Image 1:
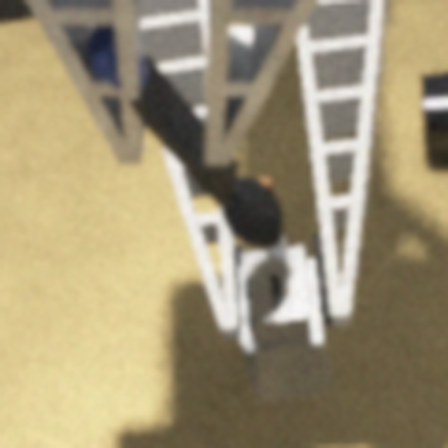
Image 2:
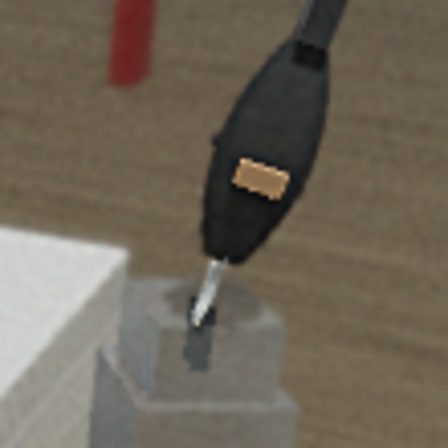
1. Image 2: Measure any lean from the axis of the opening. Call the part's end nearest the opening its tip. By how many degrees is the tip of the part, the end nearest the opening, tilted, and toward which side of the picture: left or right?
15° to the left
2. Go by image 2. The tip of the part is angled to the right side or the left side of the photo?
It is angled to the left side.
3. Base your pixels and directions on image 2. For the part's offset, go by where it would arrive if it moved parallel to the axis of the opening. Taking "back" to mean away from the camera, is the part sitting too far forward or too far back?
too far forward
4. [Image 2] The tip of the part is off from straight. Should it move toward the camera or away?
away
